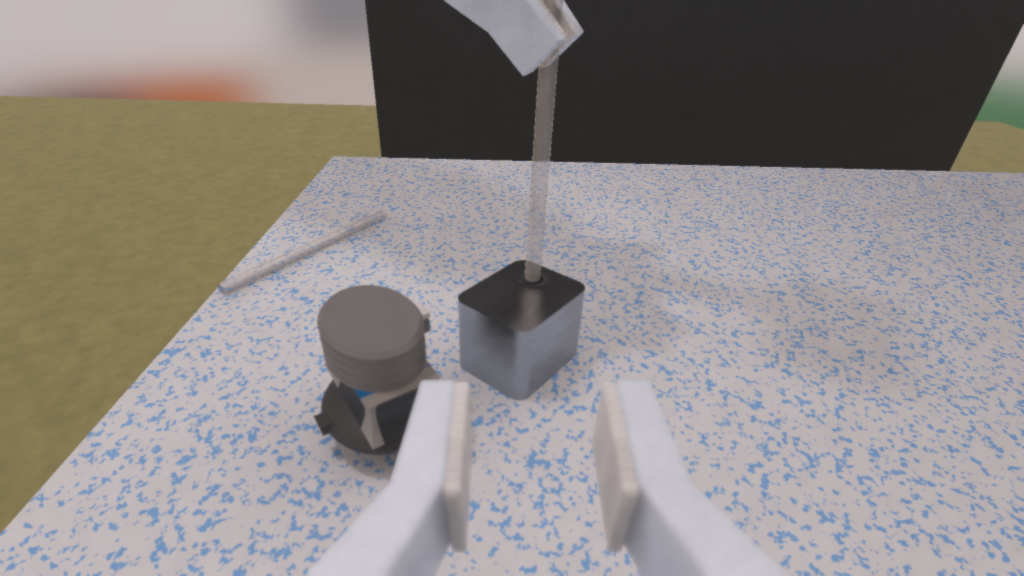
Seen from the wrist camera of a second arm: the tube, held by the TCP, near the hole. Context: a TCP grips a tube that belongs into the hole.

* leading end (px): (532, 278)
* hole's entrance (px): (534, 278)
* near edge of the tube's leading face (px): (532, 281)
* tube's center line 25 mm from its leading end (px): (536, 225)
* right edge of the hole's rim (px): (543, 279)
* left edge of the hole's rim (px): (524, 278)
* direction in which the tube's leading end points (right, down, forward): [-0.04, 0.86, 0.51]
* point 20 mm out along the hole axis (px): (536, 238)
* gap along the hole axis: 1.2 mm
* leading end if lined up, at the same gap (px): (534, 276)
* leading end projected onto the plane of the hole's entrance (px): (532, 280)
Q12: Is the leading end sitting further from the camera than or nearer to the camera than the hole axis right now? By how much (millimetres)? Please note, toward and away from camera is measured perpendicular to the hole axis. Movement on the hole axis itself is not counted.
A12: nearer, 1.5 mm
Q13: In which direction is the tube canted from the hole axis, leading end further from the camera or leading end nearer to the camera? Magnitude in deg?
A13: nearer, 2 degrees
